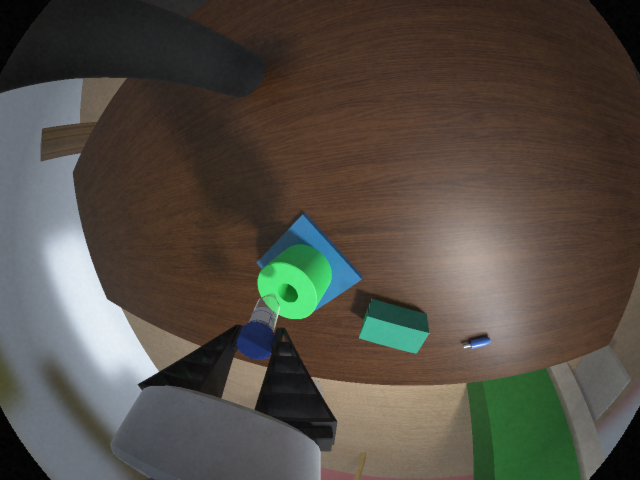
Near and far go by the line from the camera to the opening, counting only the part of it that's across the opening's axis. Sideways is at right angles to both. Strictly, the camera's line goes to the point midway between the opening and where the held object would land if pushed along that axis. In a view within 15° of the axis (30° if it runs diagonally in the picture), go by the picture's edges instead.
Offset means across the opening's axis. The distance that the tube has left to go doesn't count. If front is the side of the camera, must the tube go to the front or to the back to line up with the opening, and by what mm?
To the back, 4.2 mm.
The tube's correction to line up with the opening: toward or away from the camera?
Away
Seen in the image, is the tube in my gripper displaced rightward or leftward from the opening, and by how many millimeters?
Leftward, 9.3 mm
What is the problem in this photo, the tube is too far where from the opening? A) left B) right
A
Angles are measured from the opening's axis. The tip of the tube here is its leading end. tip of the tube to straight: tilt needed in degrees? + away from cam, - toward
-13°
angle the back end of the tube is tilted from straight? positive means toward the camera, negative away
+13°
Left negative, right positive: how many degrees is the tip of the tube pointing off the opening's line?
-13°
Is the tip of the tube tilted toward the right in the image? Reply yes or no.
no
